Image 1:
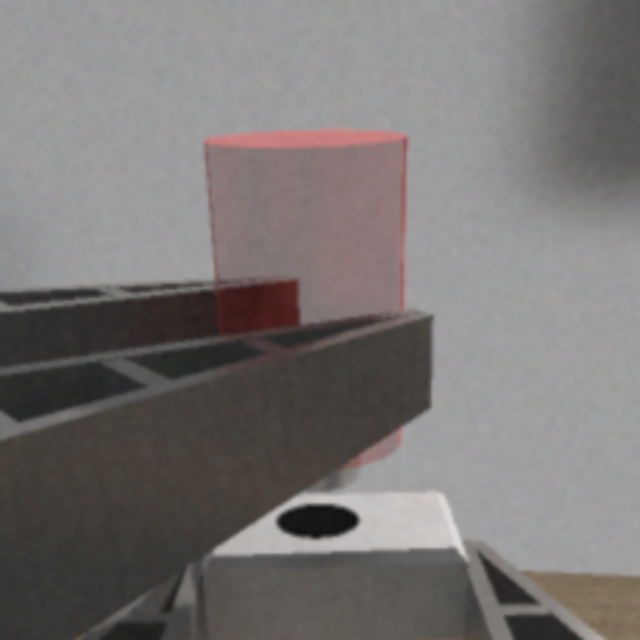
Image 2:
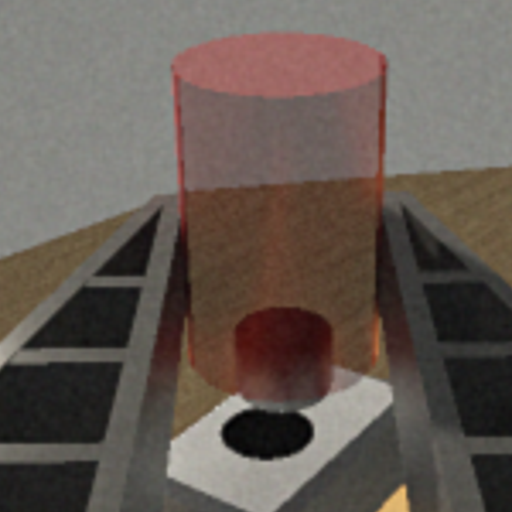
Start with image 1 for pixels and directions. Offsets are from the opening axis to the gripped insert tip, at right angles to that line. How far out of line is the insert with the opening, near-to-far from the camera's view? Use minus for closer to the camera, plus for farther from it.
-3.1 mm

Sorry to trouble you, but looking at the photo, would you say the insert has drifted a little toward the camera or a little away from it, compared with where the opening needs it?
toward

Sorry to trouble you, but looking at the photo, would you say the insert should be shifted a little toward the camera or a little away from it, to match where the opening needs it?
away
